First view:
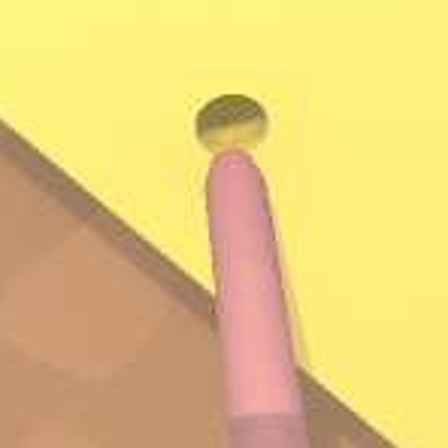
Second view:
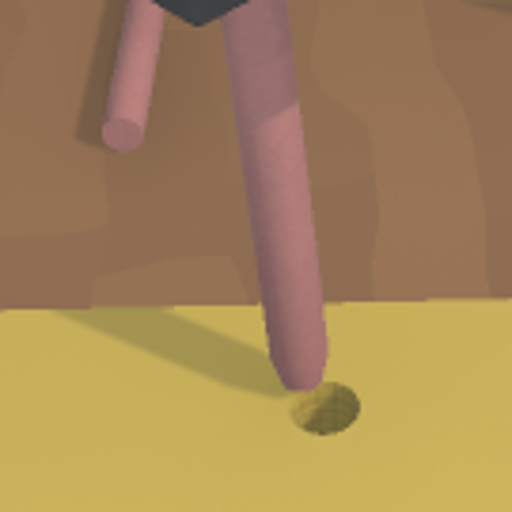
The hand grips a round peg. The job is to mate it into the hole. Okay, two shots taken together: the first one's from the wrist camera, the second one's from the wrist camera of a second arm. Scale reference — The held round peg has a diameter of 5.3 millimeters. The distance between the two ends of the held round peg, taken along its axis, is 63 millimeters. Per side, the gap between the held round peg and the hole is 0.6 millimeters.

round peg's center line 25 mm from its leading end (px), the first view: (261, 381)
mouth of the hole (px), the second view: (324, 407)
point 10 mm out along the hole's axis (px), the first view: (242, 188)
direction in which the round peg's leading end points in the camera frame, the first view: [0.05, -0.57, 0.82]
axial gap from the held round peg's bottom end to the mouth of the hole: 2 mm
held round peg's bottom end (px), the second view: (302, 378)
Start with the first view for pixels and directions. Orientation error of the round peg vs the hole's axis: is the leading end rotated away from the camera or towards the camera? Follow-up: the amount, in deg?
towards, 6°
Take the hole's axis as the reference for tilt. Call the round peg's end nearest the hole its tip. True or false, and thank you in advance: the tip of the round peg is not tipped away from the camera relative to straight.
True
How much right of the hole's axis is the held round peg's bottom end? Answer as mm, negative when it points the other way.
-1
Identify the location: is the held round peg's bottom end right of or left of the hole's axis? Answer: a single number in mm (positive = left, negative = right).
1
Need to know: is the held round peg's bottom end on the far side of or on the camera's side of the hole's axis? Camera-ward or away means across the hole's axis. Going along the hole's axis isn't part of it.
far side
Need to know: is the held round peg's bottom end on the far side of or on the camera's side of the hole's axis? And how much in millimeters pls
far side, 3 mm
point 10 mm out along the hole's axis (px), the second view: (323, 329)
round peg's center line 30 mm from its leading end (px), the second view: (265, 100)
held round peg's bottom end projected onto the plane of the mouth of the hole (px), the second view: (303, 392)
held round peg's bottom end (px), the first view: (231, 164)
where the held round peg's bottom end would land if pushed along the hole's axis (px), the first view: (230, 153)
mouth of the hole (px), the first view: (231, 125)
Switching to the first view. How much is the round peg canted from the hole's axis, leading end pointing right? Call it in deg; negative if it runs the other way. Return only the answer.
1
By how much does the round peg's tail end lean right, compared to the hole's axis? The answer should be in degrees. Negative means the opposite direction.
-1
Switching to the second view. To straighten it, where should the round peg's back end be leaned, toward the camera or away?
It should be leaned toward the camera.
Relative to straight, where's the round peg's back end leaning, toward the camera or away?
It's leaning away from the camera.
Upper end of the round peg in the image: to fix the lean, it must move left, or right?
right
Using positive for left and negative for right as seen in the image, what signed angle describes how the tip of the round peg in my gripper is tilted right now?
-5°
